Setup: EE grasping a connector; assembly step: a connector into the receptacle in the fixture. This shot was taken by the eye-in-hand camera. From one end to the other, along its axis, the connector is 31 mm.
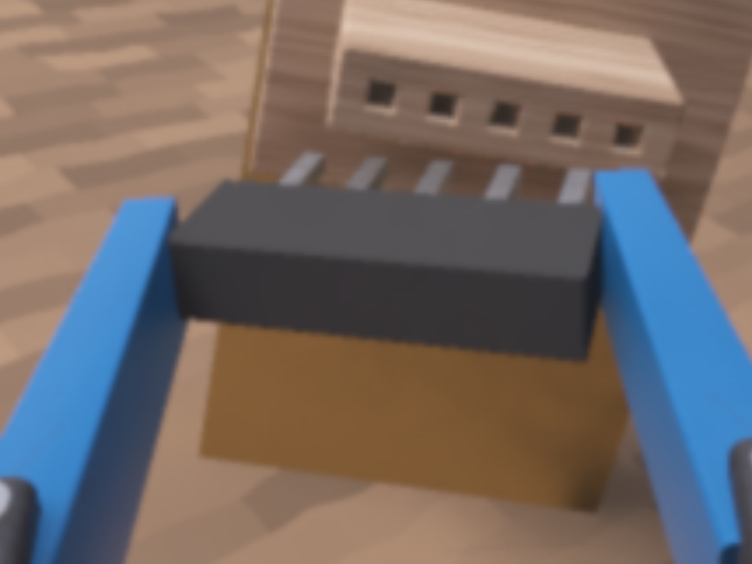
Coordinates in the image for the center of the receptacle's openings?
[506, 117]

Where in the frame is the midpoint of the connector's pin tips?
[443, 170]

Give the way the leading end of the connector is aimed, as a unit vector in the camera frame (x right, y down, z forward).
[0.28, -0.33, 0.90]

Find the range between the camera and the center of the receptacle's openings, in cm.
14.9 cm

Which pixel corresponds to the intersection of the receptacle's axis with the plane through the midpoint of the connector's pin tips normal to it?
[515, 161]

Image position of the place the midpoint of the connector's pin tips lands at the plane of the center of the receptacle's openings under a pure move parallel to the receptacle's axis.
[439, 126]

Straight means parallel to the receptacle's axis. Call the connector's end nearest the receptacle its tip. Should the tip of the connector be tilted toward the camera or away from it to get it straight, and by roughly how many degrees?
Toward the camera, 6°

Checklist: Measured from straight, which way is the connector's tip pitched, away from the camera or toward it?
The tip is pitched 6° away from the camera.

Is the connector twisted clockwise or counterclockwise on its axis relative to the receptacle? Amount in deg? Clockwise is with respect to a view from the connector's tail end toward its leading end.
counterclockwise, 14 degrees

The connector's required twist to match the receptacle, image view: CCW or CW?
CW

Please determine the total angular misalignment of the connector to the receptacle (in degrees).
17 degrees
